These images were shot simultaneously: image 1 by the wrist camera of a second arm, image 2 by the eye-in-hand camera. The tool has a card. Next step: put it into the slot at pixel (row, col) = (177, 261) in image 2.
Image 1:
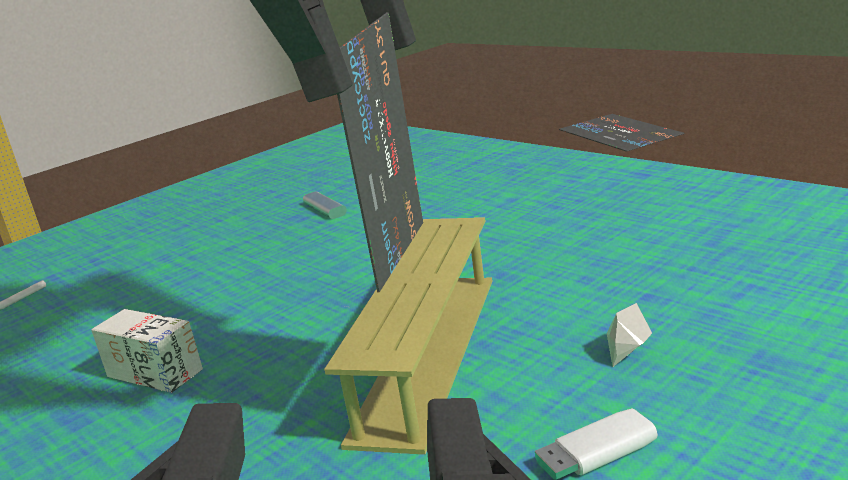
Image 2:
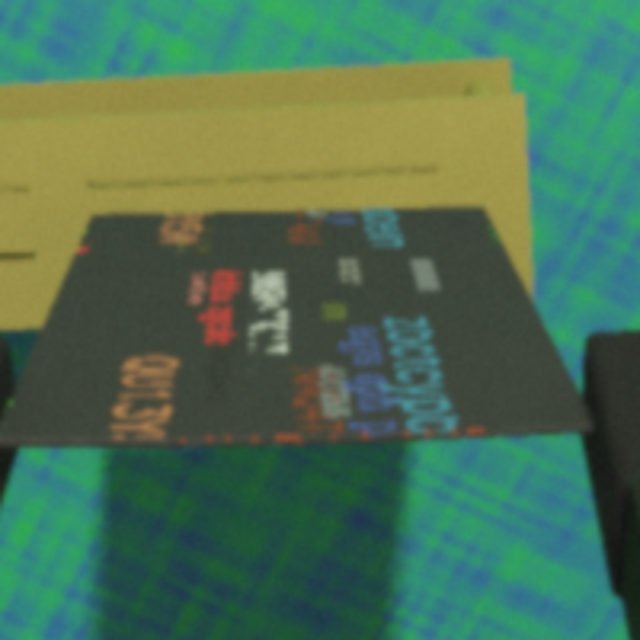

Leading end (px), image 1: (402, 255)
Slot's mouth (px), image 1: (413, 314)
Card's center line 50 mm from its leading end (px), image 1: (379, 132)
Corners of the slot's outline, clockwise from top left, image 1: (428, 284), (431, 284), (396, 349), (393, 349)
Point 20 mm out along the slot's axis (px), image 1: (406, 270)
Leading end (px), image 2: (287, 213)
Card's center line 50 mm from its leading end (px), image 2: (291, 321)
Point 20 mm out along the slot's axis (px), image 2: (251, 209)
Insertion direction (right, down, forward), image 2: [-0.05, -0.13, 0.99]
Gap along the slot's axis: 29.2 mm
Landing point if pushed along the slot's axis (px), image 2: (299, 166)
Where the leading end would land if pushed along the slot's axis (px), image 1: (412, 321)

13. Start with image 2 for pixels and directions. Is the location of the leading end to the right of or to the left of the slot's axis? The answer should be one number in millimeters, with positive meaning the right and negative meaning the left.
5.9

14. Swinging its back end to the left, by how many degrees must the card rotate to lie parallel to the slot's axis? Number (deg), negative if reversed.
4

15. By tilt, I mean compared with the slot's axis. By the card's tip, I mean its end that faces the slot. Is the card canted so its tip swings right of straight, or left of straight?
Left

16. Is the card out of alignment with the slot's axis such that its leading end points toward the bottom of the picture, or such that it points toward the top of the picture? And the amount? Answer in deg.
Down, 1°

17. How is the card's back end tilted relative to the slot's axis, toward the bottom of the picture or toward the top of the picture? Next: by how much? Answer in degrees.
Up, 1°

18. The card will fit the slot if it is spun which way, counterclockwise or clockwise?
counterclockwise

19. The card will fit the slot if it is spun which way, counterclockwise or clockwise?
counterclockwise

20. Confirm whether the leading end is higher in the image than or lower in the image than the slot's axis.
Higher

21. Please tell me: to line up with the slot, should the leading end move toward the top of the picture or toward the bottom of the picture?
Down

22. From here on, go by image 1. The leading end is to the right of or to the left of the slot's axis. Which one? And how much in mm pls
Left, 0.7 mm

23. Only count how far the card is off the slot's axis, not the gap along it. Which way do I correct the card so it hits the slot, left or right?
right

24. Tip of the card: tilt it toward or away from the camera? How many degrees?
Toward, 4°

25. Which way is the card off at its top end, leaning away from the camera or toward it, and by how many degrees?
Toward the camera, 4°
